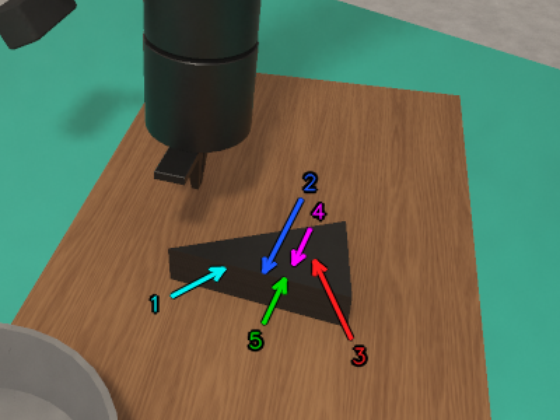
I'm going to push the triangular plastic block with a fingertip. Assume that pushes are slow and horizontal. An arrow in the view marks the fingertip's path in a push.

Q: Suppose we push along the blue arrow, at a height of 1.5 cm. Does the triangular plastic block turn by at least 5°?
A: Yes.

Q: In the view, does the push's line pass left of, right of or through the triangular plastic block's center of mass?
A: Left of it

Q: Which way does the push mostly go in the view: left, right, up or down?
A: down

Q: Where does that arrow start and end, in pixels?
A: From [301, 200] to [264, 271]
